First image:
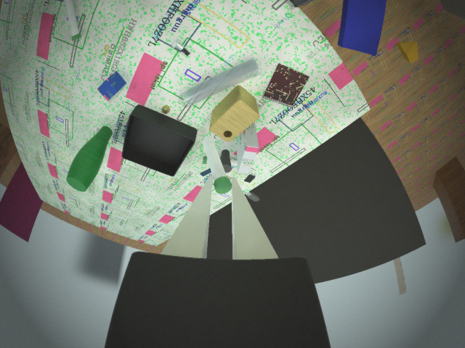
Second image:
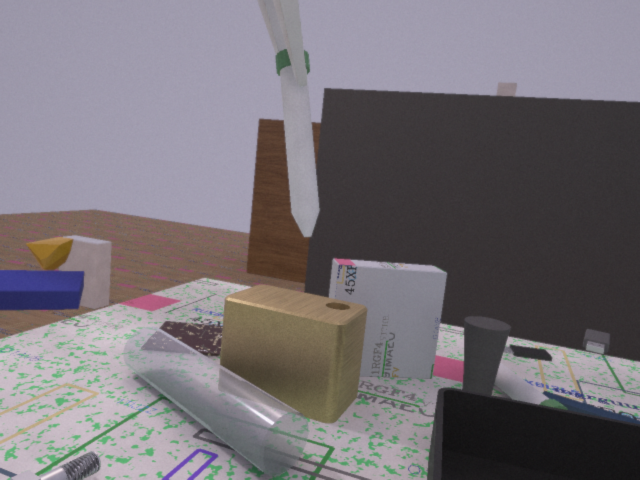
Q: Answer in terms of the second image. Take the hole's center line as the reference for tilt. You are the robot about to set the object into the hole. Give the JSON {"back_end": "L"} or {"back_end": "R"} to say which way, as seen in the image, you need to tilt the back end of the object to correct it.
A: {"back_end": "R"}
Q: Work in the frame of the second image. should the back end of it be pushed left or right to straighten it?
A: right
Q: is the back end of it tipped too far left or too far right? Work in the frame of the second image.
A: left
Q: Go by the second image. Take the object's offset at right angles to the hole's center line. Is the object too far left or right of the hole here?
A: left
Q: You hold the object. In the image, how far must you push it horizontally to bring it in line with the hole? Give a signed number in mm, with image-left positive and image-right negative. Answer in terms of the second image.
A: -18.1 mm
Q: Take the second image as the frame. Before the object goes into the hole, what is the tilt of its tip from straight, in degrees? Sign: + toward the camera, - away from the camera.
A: +14°
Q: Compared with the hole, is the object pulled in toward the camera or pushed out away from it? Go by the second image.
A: Pulled in
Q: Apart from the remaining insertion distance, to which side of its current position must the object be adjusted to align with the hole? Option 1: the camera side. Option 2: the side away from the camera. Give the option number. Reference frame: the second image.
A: 2
